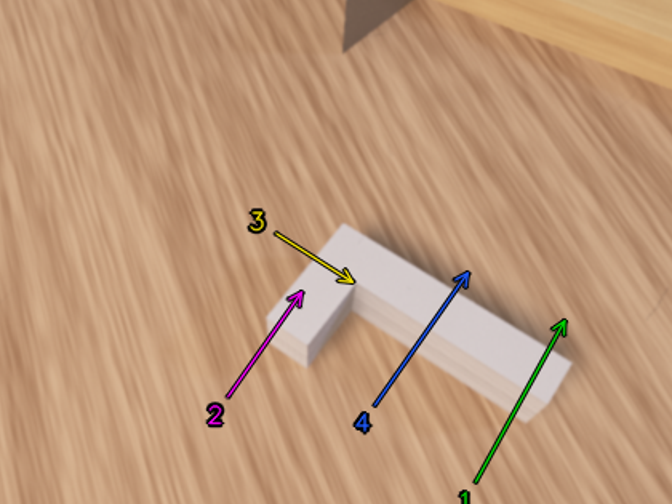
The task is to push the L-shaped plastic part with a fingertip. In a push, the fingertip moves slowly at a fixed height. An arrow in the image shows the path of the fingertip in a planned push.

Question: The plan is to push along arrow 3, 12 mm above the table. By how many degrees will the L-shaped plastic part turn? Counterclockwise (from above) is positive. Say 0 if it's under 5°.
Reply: 0

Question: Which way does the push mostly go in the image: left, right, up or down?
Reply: right
